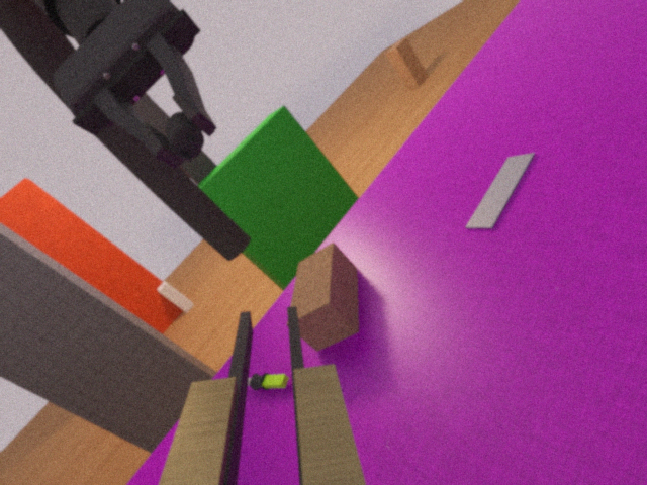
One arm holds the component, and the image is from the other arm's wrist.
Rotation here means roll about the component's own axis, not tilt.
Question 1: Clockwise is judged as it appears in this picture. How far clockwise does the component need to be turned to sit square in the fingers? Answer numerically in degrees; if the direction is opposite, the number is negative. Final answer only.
19

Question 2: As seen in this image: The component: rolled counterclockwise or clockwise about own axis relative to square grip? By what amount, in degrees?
counterclockwise, 19 degrees

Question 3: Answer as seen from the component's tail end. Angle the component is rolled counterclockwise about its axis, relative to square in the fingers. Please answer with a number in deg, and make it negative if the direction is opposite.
-19
